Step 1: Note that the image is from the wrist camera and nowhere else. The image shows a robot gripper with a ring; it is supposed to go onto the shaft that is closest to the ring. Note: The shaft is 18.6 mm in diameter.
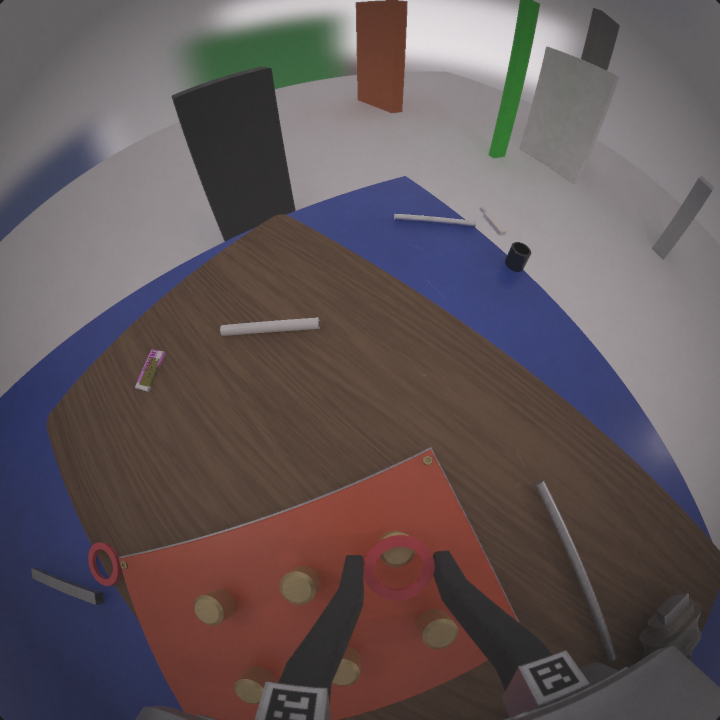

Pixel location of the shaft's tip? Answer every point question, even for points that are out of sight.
[397, 550]
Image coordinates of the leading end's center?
[398, 567]
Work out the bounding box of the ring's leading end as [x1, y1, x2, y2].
[363, 534, 432, 597]
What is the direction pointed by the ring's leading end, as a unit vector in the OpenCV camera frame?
[0.00, 0.35, 0.94]
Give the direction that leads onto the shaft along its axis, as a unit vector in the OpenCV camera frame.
[0.01, 0.47, 0.88]
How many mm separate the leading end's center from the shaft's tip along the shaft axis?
Unclear from nearly end-on: probably 0 to 6 mm. A look from the side would settle it.
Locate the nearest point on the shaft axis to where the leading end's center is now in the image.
[398, 550]
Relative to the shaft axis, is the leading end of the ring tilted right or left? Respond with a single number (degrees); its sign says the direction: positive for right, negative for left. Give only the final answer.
-0.5
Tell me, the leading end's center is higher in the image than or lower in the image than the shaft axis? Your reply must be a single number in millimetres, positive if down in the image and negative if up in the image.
+8.4
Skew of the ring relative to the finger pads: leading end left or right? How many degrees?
Hard to tell from this view: somewhere between 4.0 deg left and 25.0 deg right. A closer look or another angle would help.
